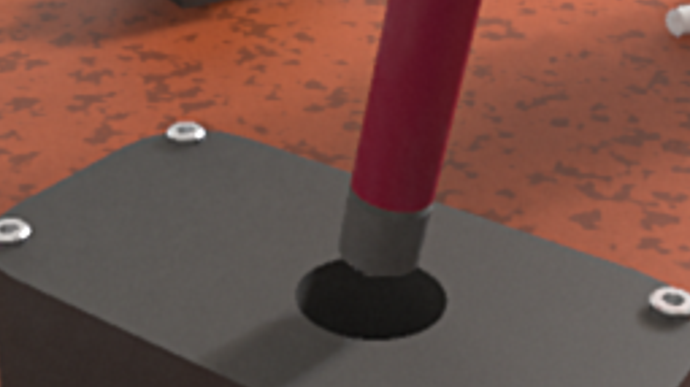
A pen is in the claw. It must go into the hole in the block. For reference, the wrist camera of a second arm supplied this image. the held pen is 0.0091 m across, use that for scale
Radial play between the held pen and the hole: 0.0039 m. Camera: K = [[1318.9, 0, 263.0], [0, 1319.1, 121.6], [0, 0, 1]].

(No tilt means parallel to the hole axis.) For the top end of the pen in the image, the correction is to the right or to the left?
left
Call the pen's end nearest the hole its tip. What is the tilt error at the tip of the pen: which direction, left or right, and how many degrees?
Left, 8.5°
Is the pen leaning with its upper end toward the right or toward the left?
Its upper end is leaning toward the right.
